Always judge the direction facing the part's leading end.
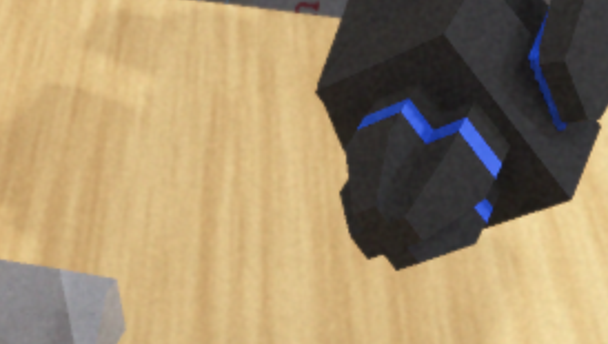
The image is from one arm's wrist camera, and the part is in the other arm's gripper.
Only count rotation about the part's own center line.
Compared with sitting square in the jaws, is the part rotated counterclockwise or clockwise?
Counterclockwise
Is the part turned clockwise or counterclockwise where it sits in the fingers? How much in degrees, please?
Counterclockwise, 16°
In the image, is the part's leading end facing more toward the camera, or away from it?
Toward
